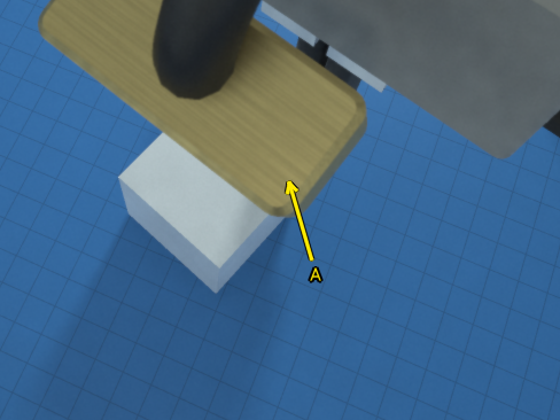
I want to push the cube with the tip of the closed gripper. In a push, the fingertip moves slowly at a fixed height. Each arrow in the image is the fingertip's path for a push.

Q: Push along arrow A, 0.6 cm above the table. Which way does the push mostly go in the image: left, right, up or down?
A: up

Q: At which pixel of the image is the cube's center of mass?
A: (212, 192)

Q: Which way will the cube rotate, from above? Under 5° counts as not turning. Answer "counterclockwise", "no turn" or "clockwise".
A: counterclockwise
